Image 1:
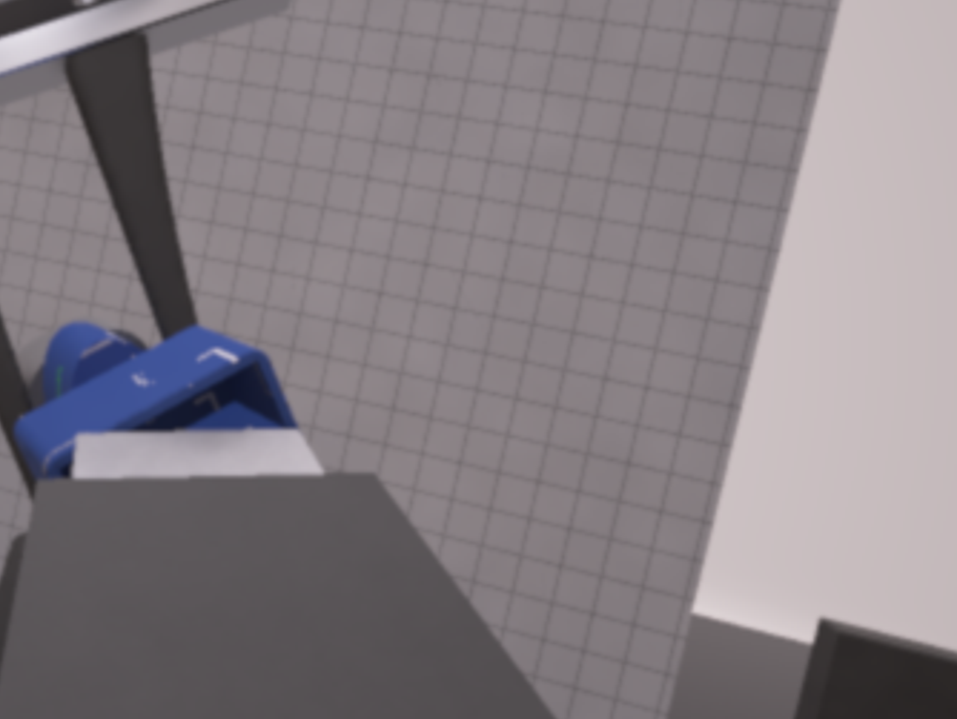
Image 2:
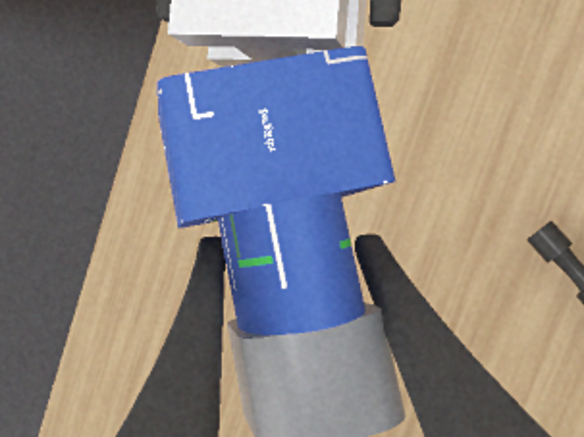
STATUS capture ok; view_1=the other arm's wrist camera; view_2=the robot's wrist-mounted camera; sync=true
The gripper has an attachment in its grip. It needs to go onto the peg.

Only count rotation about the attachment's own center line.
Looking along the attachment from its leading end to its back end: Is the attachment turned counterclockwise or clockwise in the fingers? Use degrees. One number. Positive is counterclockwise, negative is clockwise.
6

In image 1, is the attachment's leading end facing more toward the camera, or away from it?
toward

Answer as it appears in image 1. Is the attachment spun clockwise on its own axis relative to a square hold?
no

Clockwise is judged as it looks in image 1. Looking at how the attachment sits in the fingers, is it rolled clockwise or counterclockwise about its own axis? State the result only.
counterclockwise

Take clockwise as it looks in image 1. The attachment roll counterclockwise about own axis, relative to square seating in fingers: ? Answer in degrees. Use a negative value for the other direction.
6
